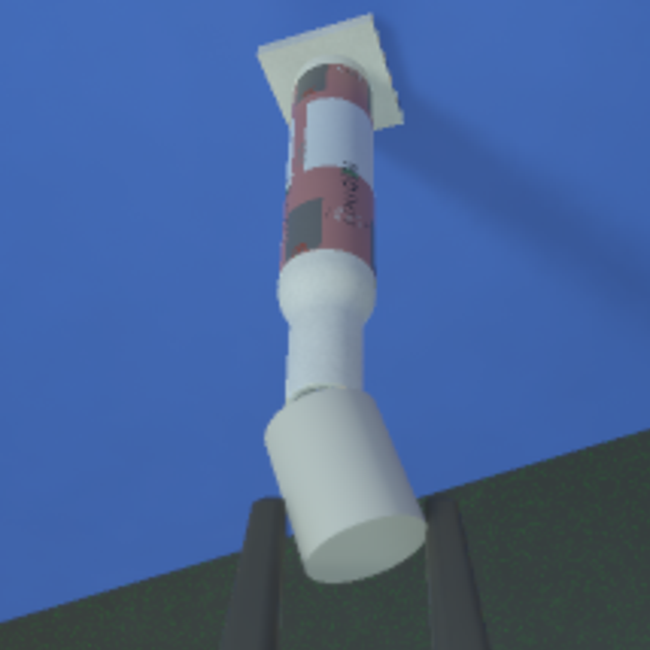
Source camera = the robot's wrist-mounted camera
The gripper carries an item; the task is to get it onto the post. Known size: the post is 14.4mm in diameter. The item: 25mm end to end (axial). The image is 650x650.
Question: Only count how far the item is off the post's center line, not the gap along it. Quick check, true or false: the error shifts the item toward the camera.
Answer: True
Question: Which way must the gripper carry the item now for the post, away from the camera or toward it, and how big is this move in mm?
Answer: Away from the camera, 4.4 mm.
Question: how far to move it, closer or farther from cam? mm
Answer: farther, 4.4 mm
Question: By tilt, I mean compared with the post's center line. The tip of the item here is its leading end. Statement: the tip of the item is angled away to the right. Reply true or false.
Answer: false
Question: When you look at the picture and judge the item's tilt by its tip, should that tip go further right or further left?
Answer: The tip should go further right.
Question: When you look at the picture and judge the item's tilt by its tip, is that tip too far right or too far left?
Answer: The tip is too far left.
